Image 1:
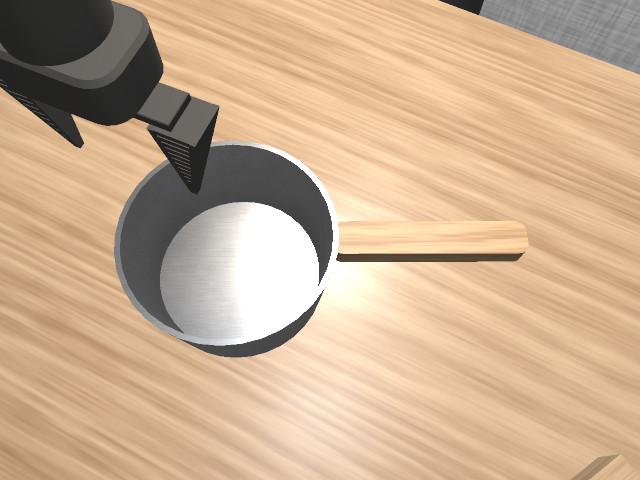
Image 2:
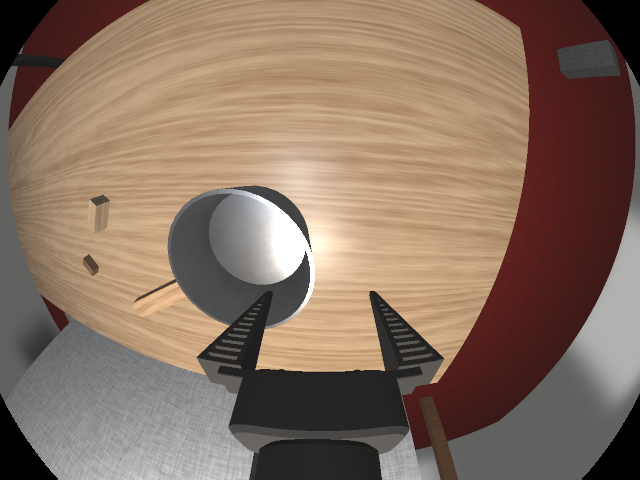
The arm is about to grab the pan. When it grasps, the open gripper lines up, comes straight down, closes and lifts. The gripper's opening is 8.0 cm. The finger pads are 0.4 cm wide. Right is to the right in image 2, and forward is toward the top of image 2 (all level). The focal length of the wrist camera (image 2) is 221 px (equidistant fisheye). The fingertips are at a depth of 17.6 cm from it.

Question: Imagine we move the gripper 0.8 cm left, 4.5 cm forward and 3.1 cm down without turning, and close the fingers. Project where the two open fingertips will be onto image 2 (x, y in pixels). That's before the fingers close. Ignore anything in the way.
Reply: [265, 229] and [358, 229]

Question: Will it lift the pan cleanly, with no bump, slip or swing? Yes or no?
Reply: No
